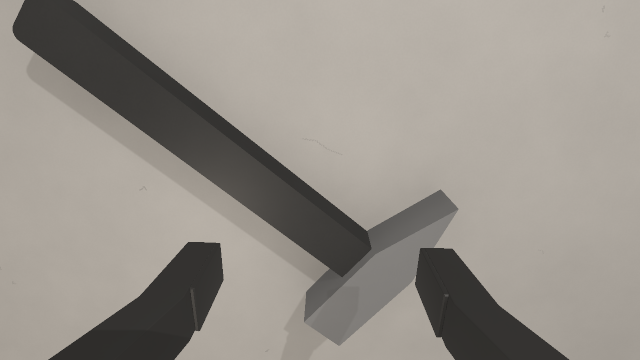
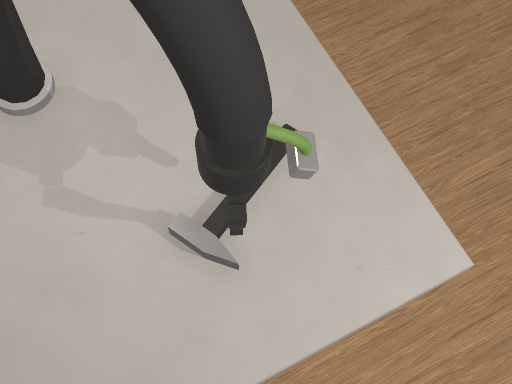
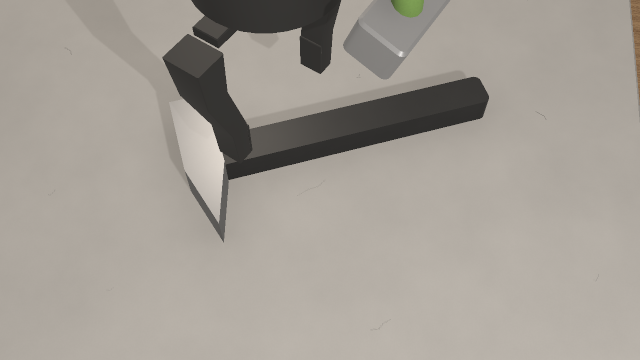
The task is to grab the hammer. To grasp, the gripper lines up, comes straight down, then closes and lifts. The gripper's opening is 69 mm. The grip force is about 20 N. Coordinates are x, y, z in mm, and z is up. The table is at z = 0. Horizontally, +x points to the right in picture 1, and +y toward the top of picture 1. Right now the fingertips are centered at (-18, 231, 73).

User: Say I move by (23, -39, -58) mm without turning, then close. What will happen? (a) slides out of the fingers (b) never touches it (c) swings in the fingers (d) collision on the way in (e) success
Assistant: e

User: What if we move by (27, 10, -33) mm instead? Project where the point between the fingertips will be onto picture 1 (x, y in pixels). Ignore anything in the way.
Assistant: (381, 201)

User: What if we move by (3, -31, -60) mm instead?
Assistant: (325, 249)
